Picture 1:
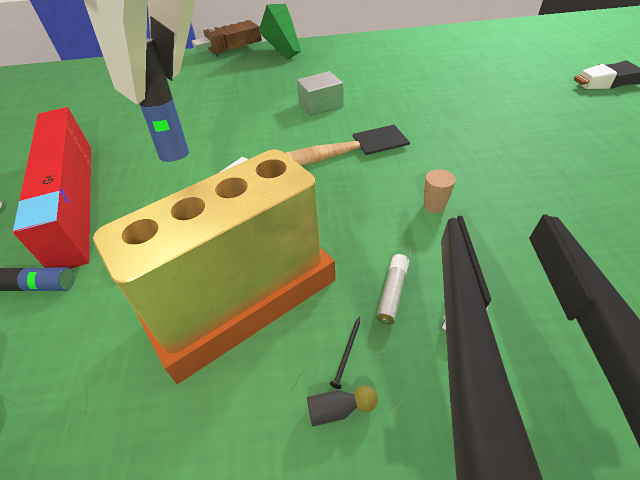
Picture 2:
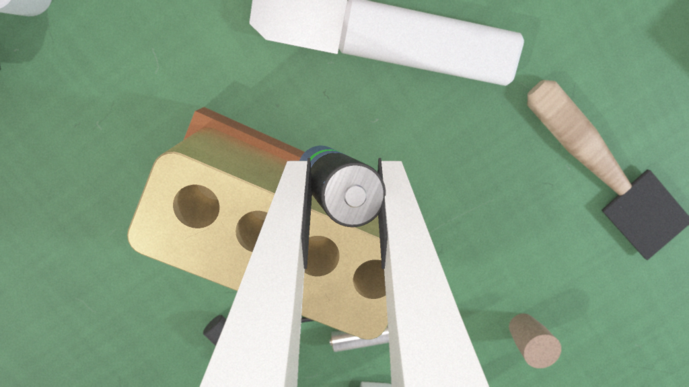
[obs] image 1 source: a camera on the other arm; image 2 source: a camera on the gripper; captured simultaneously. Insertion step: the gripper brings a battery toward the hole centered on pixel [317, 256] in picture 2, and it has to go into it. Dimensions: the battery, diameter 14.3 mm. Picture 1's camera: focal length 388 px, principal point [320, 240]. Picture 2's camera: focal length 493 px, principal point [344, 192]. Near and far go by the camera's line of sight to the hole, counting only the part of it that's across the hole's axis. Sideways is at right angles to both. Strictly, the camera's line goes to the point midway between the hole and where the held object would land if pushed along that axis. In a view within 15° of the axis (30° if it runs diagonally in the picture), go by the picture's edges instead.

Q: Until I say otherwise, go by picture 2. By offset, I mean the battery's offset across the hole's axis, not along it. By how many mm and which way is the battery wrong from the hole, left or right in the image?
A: 2 mm right
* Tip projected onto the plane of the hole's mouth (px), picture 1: [179, 168]
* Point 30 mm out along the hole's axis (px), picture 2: [318, 296]
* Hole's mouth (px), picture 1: [231, 187]
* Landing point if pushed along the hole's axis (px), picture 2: [320, 163]
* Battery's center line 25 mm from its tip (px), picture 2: [334, 179]
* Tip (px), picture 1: [174, 155]
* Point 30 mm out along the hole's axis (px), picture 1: [215, 130]
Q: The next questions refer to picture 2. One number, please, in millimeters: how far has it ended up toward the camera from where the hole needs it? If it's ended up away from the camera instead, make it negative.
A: +33 mm
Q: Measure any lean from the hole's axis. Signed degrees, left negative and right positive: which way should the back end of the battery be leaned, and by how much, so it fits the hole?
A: -8°
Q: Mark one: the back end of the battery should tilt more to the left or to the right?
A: left
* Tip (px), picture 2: [320, 168]
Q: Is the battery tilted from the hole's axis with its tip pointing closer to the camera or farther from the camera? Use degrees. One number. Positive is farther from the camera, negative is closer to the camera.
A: 5
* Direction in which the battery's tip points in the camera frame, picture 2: [-0.19, -0.17, 0.97]
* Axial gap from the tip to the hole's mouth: 8 mm
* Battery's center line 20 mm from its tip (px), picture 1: [160, 114]
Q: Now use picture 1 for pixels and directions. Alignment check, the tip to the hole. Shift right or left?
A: Right
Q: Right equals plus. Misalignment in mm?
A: -20 mm
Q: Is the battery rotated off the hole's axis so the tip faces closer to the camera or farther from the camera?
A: Closer
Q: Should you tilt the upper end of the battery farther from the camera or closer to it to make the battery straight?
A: closer
